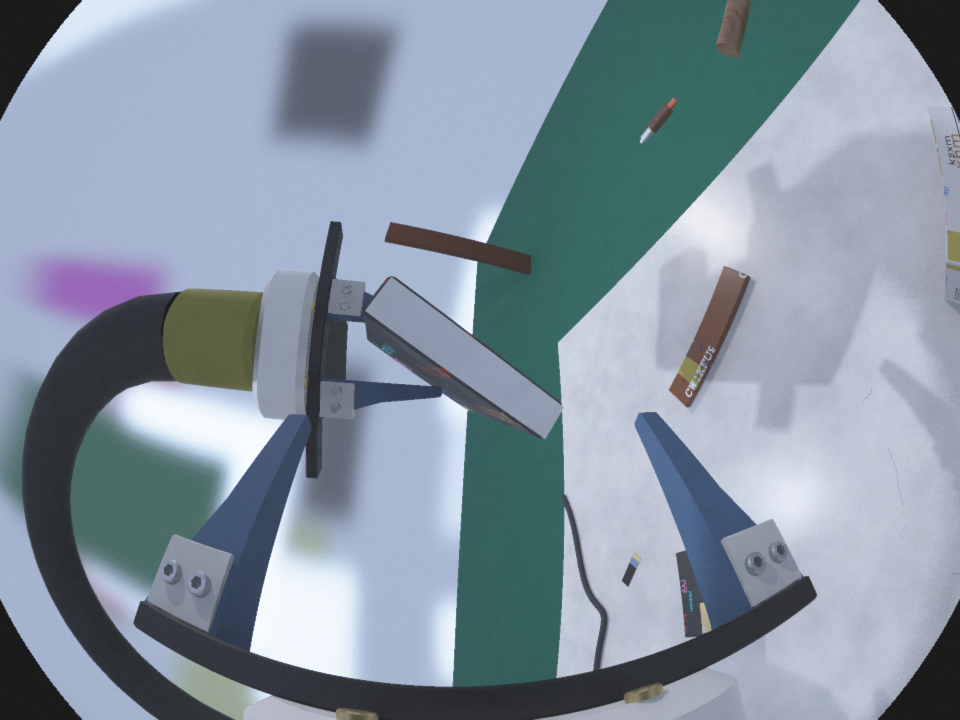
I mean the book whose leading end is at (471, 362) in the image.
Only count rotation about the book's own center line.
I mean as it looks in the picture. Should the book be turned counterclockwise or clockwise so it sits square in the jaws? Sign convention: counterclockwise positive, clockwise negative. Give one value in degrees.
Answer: 31

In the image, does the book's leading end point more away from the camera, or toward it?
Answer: toward

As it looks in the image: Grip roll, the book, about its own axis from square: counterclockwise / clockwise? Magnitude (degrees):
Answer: clockwise, 31 degrees

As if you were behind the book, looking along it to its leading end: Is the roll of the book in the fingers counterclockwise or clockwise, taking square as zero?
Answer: counterclockwise
